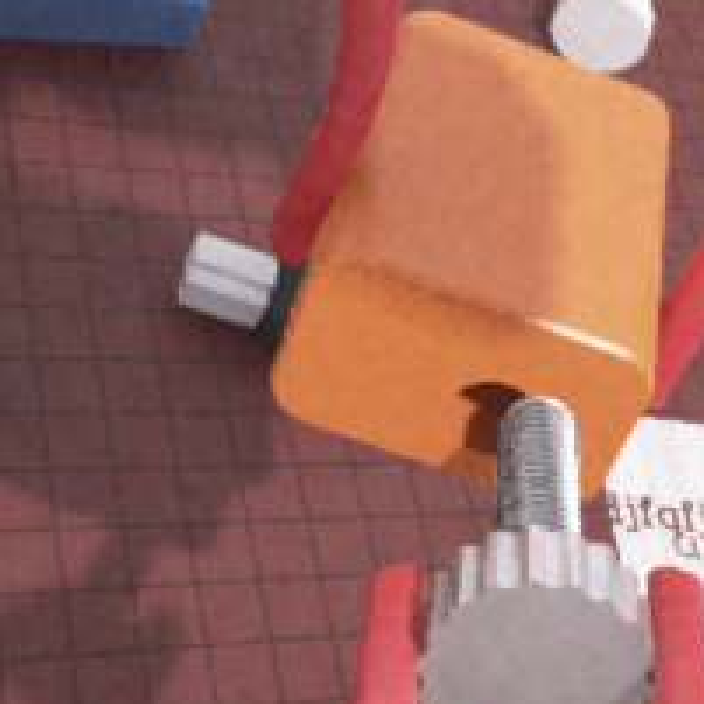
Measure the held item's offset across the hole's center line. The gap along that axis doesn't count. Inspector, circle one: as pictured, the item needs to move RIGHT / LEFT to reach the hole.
Left
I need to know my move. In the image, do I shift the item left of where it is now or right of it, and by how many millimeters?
Left of it, 5 mm
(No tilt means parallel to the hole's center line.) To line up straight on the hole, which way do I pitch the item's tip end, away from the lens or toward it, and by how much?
Toward the lens, 9.2°
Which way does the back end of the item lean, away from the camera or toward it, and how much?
Toward the camera, 9.2 degrees.
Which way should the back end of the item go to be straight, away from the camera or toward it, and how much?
Away from the camera, 9.2 degrees.
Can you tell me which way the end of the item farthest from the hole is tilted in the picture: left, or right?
Right
